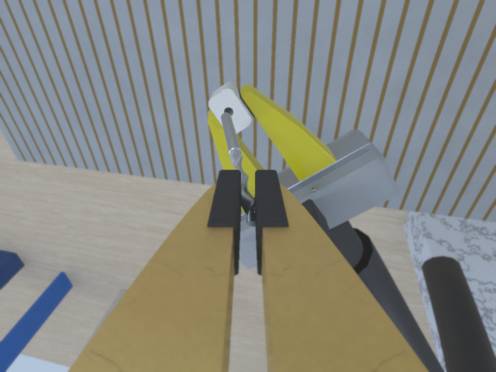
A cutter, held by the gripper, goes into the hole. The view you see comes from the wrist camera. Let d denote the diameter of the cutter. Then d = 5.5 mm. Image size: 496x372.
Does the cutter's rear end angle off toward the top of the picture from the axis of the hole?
no

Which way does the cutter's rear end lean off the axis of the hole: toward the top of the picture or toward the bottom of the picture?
down

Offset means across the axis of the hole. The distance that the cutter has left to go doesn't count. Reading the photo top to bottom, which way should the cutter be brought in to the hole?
Toward the bottom

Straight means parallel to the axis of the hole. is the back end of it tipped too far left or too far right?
right

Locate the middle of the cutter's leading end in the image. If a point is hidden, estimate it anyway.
(225, 116)

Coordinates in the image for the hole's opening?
(228, 112)

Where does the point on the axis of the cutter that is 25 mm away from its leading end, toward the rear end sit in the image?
(232, 141)

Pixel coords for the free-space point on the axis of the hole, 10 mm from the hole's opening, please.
(227, 116)

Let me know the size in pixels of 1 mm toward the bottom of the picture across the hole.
1.6

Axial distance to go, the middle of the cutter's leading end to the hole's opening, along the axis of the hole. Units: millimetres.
Unclear from nearly end-on: roughly 25 to 45 mm. A side view would help.

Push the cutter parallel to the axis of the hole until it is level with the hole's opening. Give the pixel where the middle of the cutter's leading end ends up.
(228, 104)

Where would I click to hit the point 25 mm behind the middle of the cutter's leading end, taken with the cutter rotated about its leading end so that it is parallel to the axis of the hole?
(222, 131)

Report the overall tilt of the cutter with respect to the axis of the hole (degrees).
15.5
